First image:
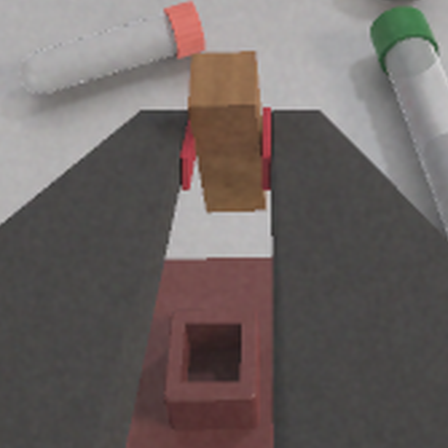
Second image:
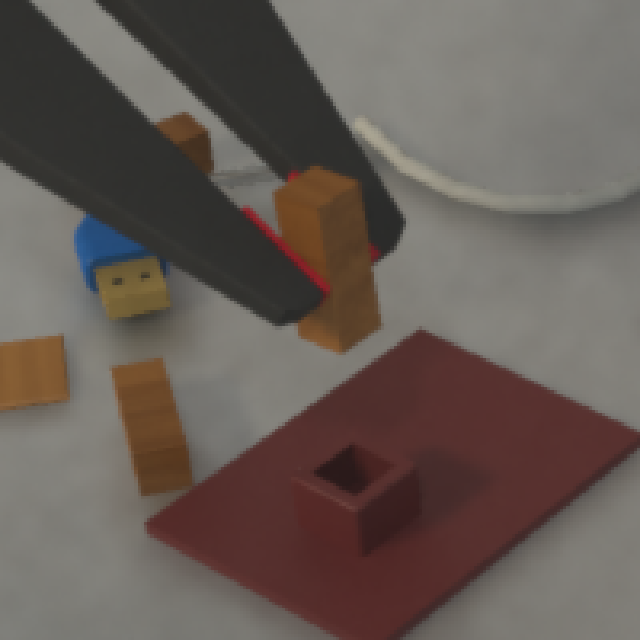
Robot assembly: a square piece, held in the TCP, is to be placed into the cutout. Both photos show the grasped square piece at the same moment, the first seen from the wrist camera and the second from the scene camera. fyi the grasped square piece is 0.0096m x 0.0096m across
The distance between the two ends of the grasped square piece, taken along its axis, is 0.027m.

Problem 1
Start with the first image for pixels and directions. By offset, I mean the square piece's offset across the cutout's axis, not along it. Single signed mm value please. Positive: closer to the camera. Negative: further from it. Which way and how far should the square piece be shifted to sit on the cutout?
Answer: 7
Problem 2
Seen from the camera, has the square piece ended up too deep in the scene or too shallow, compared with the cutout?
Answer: Too deep
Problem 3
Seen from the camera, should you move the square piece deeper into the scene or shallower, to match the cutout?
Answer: Shallower
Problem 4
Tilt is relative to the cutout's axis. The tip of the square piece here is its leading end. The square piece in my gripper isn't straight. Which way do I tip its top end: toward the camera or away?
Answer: Away from the camera.
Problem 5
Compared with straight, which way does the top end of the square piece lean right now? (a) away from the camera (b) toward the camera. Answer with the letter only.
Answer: b
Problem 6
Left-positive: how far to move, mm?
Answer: 8 mm
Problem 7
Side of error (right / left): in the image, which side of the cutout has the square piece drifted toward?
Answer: Right
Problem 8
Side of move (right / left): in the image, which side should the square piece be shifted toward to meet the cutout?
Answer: Left
